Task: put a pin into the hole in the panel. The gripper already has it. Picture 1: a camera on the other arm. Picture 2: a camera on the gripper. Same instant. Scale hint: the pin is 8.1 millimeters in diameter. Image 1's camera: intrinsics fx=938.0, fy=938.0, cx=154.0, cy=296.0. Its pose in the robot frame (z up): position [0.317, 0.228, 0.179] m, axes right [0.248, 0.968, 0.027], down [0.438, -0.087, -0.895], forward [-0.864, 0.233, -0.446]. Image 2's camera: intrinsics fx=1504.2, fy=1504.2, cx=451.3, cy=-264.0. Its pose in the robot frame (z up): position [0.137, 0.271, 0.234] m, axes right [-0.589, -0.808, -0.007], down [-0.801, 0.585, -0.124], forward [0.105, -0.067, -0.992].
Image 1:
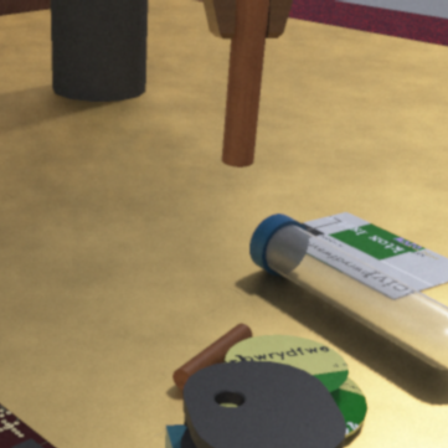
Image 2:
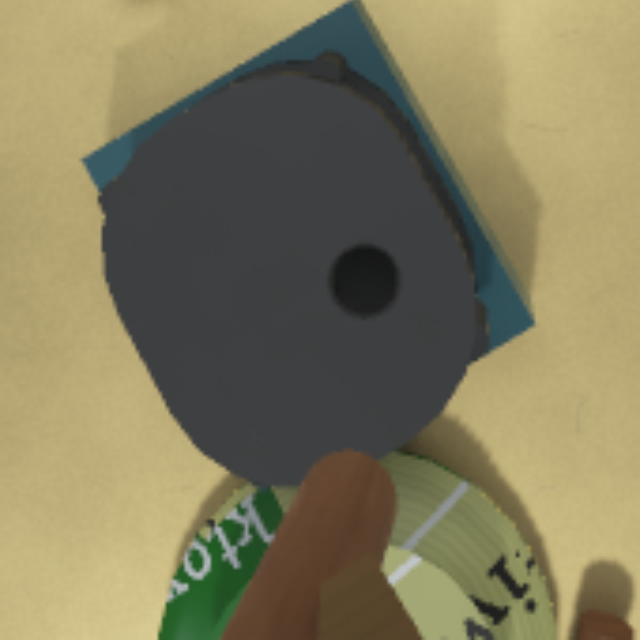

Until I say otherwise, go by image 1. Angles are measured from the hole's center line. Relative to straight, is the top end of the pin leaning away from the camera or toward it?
It leans 5 degrees toward the camera.

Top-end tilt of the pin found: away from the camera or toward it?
The top end is tilted 5° toward the camera.

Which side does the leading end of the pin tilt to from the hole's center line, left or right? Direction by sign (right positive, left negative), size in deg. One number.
-1

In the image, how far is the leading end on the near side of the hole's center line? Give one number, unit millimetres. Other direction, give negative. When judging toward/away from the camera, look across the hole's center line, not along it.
-2.8

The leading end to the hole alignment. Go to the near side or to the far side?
near side

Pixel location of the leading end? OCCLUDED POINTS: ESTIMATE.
(237, 160)

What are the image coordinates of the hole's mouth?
(229, 398)

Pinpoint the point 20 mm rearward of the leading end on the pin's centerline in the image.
(244, 83)

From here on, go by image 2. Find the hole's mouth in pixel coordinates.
(364, 281)

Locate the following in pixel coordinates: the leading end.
(347, 503)

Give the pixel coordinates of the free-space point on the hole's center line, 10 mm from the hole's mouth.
(359, 300)

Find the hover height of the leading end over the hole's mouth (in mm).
68.1

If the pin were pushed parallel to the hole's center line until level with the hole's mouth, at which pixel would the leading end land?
(388, 297)

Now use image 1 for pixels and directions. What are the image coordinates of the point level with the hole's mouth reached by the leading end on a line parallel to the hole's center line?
(221, 392)
